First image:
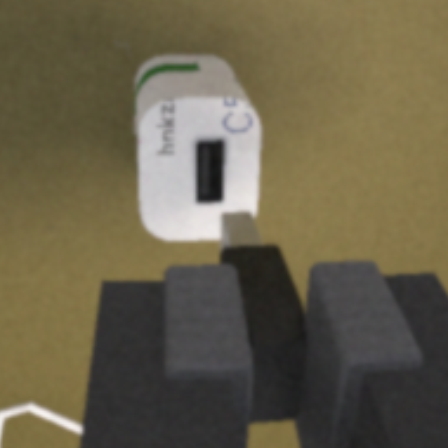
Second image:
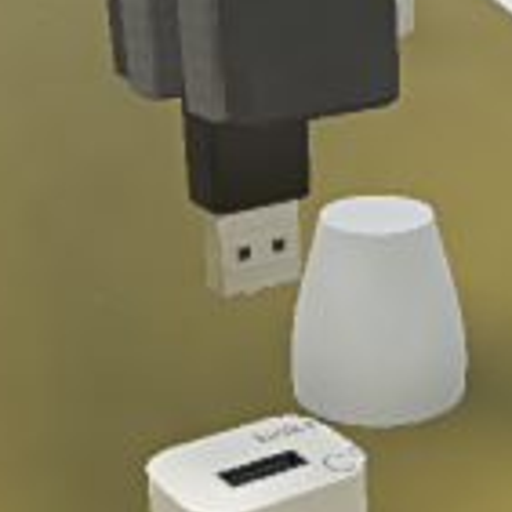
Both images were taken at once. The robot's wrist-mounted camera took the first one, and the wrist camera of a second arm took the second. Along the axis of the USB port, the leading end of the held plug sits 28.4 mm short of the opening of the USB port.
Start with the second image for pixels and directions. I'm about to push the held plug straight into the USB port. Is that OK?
Yes. It's lined up and straight, so guide it straight in.
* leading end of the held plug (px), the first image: (234, 246)
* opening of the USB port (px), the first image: (210, 172)
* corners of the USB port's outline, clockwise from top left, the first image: (196, 140), (225, 139), (223, 202), (195, 203)
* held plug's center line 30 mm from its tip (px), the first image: (272, 375)
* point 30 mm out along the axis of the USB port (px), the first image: (234, 253)
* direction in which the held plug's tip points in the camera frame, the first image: [-0.05, -0.38, 0.92]
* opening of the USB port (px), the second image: (263, 468)
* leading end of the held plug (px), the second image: (255, 284)
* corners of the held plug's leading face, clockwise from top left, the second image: (207, 289), (285, 269), (302, 279), (223, 299)
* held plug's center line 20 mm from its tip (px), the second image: (247, 140)
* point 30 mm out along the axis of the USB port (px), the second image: (252, 272)
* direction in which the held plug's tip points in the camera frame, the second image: [-0.01, 0.90, 0.44]
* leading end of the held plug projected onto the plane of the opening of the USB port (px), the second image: (265, 469)
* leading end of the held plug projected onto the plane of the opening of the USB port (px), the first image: (211, 171)
